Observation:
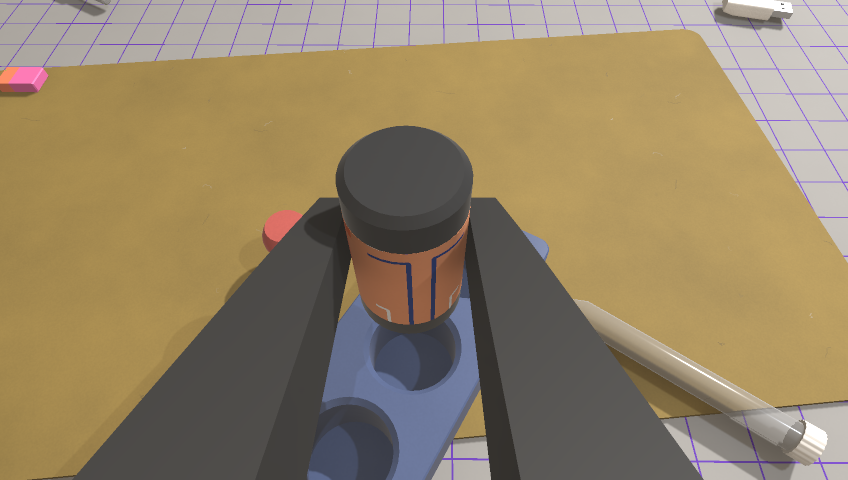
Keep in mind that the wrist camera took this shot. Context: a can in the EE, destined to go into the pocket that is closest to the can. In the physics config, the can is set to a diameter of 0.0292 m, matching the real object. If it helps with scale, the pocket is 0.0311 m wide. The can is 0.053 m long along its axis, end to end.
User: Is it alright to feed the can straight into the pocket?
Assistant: Yes. It's lined up and straight, so push it straight in.
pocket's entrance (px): [412, 346]
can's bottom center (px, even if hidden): [410, 290]
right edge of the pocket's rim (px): [455, 343]
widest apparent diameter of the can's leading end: 86 px
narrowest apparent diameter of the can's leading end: 75 px
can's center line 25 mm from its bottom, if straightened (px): [408, 242]
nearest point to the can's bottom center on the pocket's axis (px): [409, 291]
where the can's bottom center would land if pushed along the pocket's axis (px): [413, 345]
